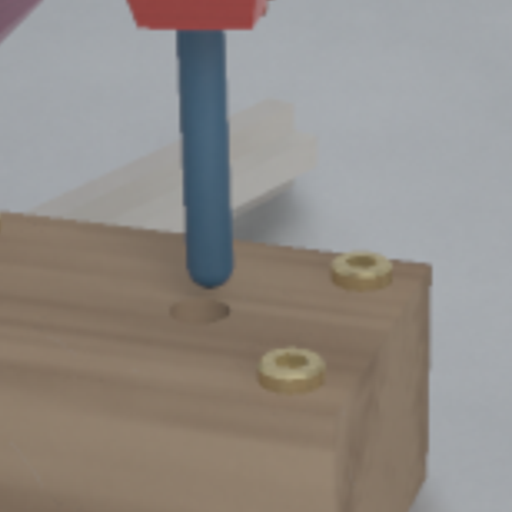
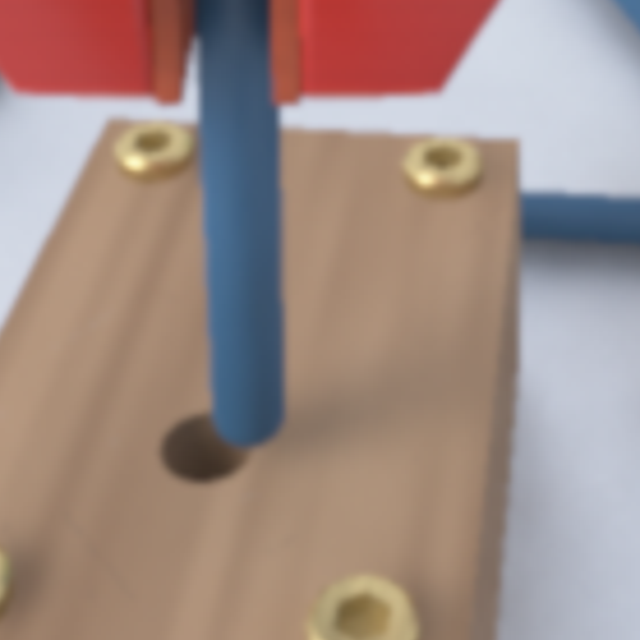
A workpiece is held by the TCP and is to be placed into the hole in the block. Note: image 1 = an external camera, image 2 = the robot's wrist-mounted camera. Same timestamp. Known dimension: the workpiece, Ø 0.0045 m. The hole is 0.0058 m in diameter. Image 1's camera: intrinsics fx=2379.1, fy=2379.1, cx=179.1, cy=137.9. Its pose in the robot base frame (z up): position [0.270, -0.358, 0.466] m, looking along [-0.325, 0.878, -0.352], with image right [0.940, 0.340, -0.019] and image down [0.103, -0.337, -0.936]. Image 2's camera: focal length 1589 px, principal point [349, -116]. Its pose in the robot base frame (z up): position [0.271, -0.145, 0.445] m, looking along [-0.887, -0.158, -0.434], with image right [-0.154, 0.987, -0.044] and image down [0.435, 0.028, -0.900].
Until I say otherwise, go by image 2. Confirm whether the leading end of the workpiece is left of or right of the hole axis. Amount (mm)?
Right, 2.7 mm

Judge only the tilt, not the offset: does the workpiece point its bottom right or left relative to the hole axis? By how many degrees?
Left, 3°

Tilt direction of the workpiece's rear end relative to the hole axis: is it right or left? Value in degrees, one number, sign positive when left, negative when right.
-3

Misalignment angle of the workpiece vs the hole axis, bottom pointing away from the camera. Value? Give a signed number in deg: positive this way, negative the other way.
-1
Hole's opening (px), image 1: [199, 311]
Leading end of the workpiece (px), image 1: [211, 286]
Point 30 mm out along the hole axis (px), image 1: [194, 4]
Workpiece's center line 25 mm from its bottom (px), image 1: [200, 30]
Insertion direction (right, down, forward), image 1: [0.02, 0.94, 0.35]
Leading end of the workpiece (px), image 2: [249, 437]
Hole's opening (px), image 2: [206, 446]
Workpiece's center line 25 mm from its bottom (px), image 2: [238, 79]
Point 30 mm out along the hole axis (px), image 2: [159, 24]
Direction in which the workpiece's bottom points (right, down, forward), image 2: [0.00, 0.91, 0.40]
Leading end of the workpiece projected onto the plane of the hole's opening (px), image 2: [251, 452]
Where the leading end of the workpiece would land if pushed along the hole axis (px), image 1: [211, 299]
